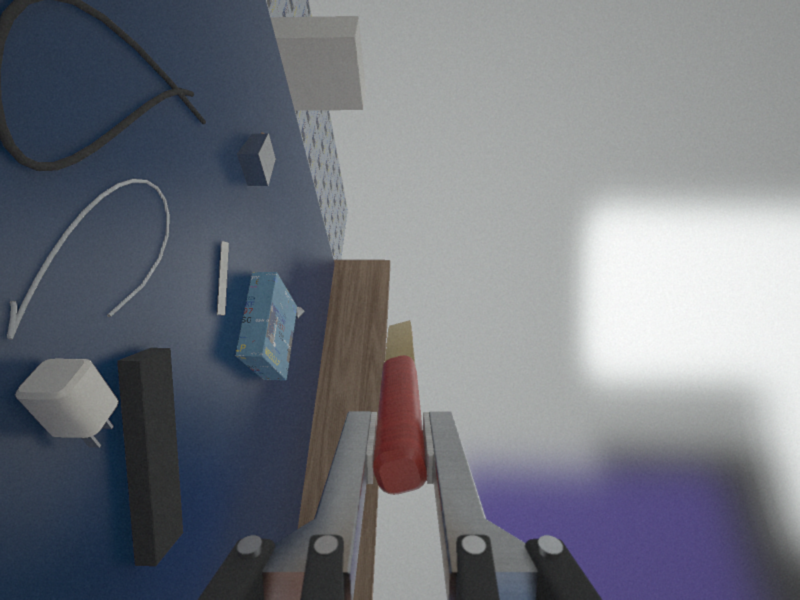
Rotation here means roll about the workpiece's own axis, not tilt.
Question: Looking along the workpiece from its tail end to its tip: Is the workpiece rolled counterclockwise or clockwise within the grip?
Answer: counterclockwise

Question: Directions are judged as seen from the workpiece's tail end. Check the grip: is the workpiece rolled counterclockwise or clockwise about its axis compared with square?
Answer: counterclockwise
